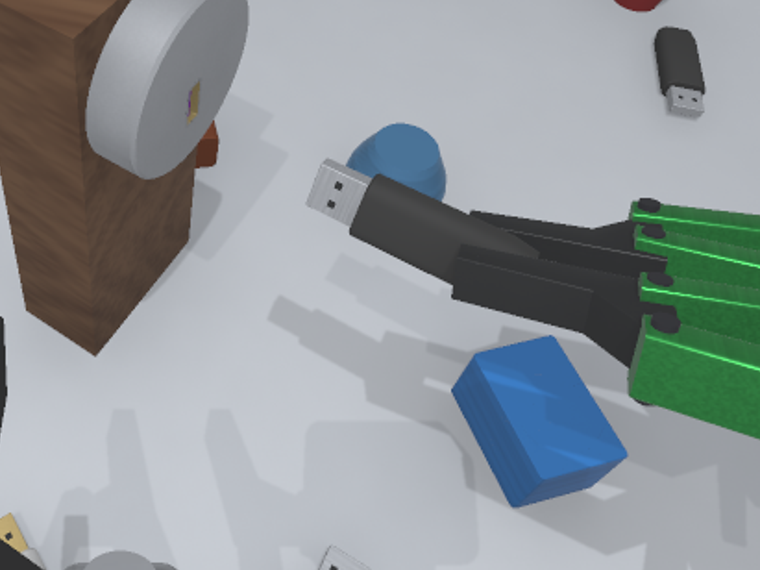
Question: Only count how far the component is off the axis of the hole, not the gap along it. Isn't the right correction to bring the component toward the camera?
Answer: Yes

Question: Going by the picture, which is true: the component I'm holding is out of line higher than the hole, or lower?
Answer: lower

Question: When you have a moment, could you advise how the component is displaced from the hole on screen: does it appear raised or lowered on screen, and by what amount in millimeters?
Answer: Lowered, 3.6 mm

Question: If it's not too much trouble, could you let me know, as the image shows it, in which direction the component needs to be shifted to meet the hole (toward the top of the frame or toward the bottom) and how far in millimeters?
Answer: Toward the top of the frame, 3.6 mm
